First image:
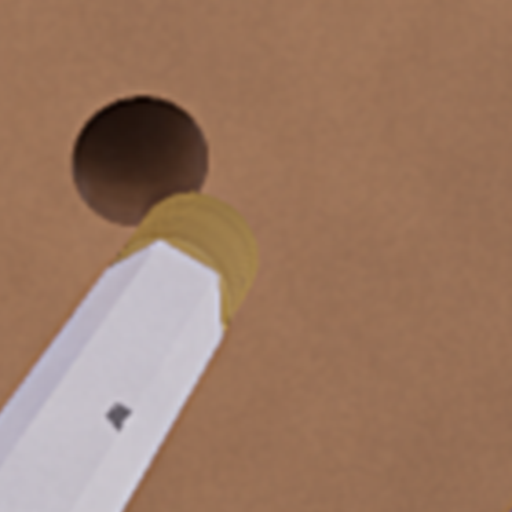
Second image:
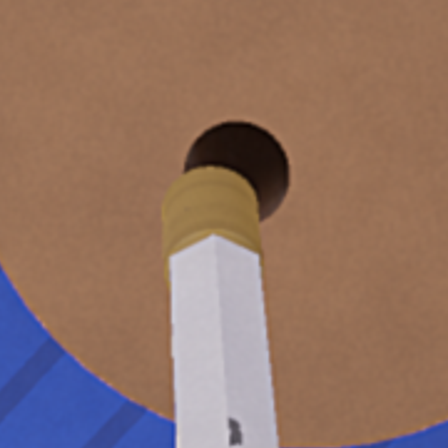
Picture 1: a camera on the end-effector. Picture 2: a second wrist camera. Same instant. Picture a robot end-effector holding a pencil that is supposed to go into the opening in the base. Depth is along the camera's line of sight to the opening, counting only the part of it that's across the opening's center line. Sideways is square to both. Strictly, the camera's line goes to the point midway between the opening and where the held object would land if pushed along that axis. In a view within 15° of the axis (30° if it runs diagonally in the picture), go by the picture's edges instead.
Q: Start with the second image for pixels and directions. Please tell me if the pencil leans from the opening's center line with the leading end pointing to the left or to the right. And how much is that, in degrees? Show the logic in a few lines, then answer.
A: Leading end at (209, 203)
30 mm back along its center line: (222, 387)
If it were straight, that would be at (178, 271)
The difference has a component of 40.5 px to the right
At about 11.83 px/mm, that's 40.5 / 11.83 = 3.4 mm
Its rear end leans asin(3.4 / 30) = 7° that way, so its leading end points to the left
=> 7° left

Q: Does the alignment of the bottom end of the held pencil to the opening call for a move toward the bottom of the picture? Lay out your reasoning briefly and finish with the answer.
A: Leading end at (209, 203), opening at (236, 174)
Gap along the axis ≈ 21.4 mm
Pushed straight in, it lands at (226, 166)
Its miss has a component of 8.0 px toward the top of the picture
Scale that way ≈ 9.22 px/mm
Offset = 8.0 / 9.22 = 0.9 mm
=> Yes

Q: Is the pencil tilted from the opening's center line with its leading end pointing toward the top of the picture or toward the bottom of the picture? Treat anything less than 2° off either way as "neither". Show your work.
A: Leading end at (209, 203)
30 mm back along its center line: (222, 387)
If it were straight, that would be at (178, 271)
The difference has a component of 121.9 px toward the bottom of the picture
At about 11.54 px/mm, that's 121.9 / 11.54 = 10.6 mm
Its rear end leans asin(10.6 / 30) = 21° that way, so its leading end points toward the top of the picture
=> Up
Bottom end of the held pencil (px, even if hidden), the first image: (200, 248)
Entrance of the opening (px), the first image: (140, 161)
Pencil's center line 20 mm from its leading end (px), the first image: (142, 336)
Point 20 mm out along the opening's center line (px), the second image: (222, 209)
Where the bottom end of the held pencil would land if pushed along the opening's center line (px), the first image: (155, 154)
